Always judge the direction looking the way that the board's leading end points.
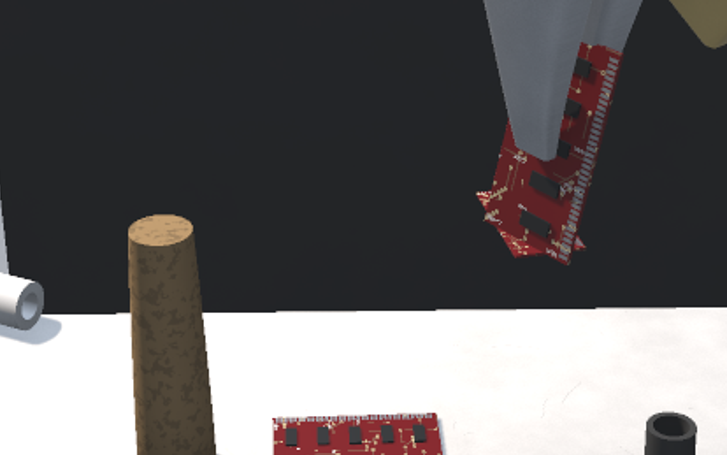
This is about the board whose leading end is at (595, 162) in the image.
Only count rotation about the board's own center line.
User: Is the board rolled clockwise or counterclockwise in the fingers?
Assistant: counterclockwise
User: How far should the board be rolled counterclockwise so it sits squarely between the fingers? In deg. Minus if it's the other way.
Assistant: -13.7
